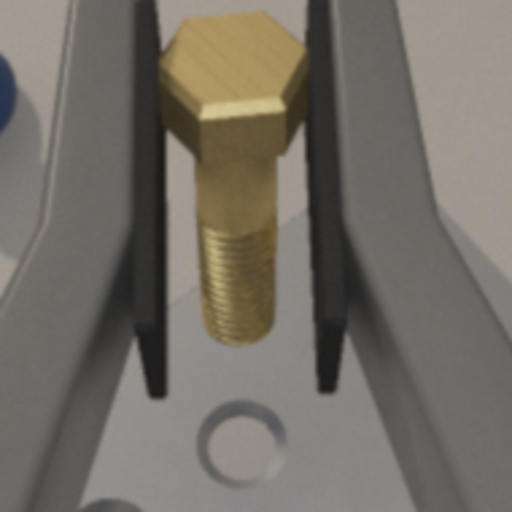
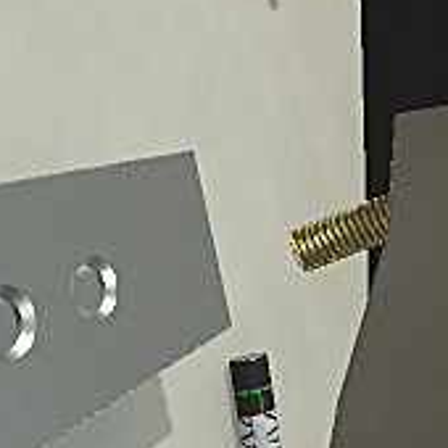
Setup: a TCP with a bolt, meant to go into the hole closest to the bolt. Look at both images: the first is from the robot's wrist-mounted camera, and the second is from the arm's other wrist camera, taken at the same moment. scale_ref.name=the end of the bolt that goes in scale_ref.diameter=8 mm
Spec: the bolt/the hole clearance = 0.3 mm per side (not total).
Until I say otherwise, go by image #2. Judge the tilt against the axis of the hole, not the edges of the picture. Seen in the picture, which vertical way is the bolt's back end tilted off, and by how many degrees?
Up, 13°
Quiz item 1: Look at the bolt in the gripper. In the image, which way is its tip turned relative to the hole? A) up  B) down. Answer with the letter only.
B
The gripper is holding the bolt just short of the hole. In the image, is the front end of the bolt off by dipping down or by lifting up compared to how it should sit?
down
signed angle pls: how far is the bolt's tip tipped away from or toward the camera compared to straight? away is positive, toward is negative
-7°
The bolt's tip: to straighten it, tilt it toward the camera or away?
Away, by 7°.
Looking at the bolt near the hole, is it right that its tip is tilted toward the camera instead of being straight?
Yes
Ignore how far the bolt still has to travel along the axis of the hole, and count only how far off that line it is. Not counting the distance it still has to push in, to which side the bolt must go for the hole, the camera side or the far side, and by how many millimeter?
To the camera side, 1 mm.
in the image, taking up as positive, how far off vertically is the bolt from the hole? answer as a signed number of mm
+1 mm
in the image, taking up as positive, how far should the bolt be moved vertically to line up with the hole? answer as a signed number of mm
-1 mm
